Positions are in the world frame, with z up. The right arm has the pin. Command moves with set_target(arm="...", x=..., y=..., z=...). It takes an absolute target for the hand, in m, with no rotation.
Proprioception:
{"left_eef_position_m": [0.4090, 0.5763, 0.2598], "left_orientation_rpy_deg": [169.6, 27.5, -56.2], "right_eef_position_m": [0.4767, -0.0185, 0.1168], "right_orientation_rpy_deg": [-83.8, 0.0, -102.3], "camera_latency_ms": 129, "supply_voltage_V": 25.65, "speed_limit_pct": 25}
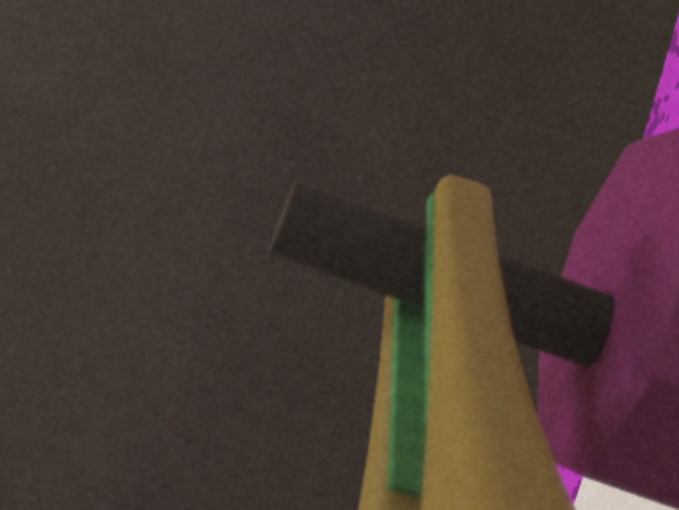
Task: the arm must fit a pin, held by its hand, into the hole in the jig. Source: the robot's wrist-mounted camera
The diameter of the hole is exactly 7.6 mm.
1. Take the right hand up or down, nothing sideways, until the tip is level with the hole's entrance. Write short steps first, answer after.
Now at [0.4767, -0.0185, 0.1168]
Move by [0.0000, 0.0000, -0.0002]
x: 0.4767 + 0.0000 = 0.4767
y: -0.0185 + 0.0000 = -0.0185
z: 0.1168 - 0.0002 = 0.1166
Answer: set_target(arm="right", x=0.4767, y=-0.0185, z=0.1166)
